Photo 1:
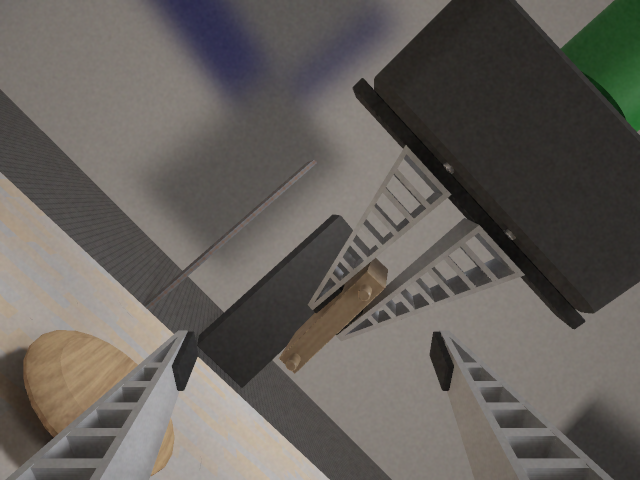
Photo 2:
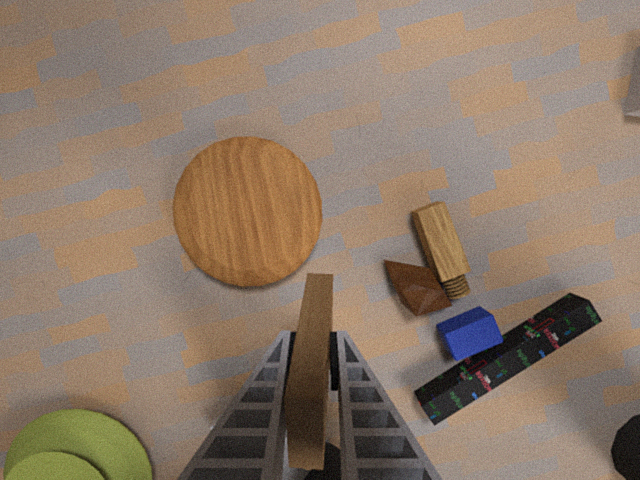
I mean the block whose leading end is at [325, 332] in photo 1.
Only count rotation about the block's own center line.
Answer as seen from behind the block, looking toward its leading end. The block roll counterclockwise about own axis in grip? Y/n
no
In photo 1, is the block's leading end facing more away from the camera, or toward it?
toward
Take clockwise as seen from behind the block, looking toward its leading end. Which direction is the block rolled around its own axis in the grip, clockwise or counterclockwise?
clockwise
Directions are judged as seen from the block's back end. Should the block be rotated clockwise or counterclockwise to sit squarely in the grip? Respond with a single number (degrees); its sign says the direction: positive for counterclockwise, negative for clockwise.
4.2
